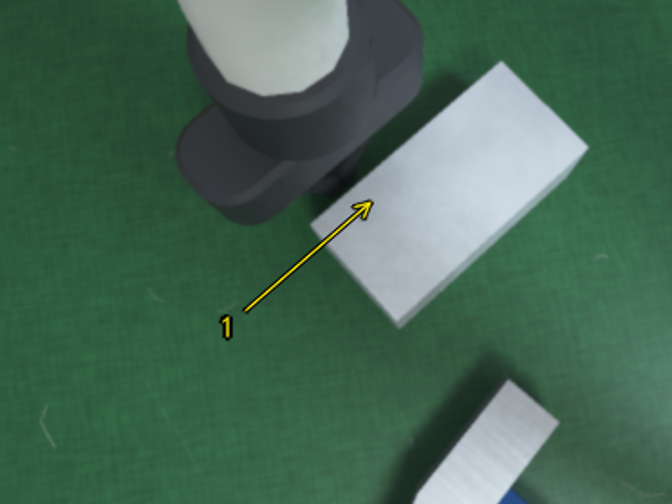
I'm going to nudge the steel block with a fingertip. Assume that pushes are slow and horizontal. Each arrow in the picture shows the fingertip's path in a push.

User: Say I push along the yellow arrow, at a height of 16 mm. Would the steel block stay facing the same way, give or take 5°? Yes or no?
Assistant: No
